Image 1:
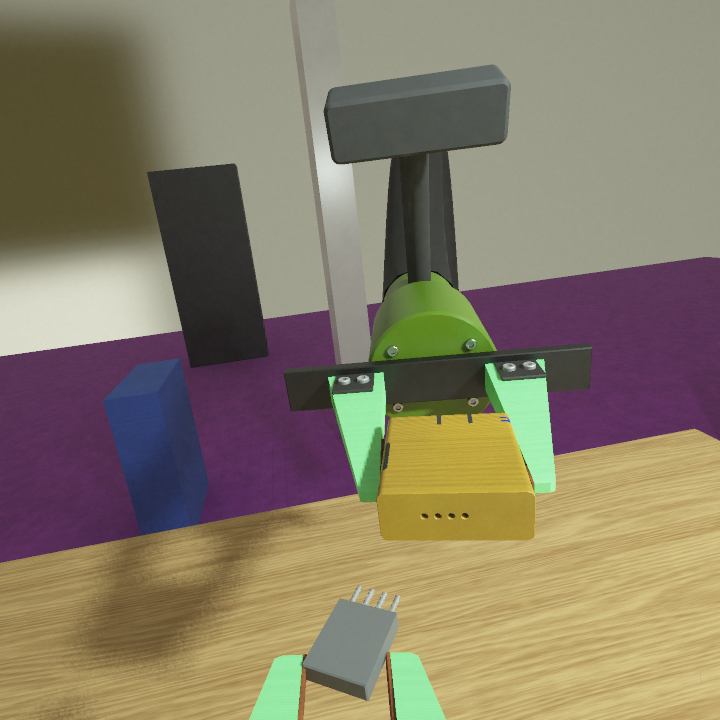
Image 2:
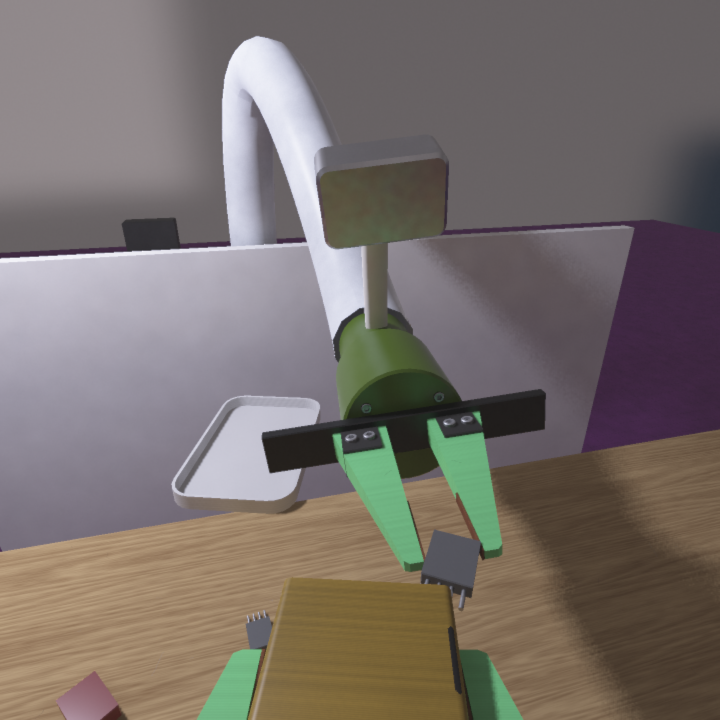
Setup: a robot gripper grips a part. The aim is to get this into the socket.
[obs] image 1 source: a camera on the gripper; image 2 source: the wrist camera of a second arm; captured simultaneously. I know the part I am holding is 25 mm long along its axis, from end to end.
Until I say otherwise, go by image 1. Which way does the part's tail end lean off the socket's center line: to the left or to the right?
Left
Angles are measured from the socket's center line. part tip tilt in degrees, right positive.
16
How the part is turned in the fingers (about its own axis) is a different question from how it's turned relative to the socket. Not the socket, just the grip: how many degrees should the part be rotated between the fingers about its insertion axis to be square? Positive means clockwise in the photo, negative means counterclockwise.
8°
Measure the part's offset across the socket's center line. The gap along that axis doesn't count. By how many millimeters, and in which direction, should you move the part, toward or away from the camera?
14.7 mm toward the camera
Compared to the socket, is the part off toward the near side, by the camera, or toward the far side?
Toward the far side, 14.7 mm.
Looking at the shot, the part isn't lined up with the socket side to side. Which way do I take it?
Right
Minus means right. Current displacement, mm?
16.1 mm
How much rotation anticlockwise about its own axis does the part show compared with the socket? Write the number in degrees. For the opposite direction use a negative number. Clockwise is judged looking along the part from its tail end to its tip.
1
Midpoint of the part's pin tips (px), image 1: (378, 592)
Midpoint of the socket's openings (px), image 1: (444, 516)
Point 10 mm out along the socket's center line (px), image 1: (445, 543)
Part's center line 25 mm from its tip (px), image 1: (334, 682)
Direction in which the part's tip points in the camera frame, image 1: [0.40, -0.34, 0.85]
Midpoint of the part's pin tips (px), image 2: (441, 603)
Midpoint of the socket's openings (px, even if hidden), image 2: (377, 604)
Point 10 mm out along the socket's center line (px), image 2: (378, 572)
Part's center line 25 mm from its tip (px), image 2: (456, 540)
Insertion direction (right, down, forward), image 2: [-0.06, 0.36, -0.93]
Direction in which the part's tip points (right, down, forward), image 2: [-0.34, 0.38, -0.86]
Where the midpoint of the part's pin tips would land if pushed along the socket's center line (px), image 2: (446, 645)
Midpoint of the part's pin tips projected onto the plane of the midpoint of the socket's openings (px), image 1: (382, 554)
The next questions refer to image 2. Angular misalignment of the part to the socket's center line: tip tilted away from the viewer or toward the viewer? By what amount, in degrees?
Away, 1 degree
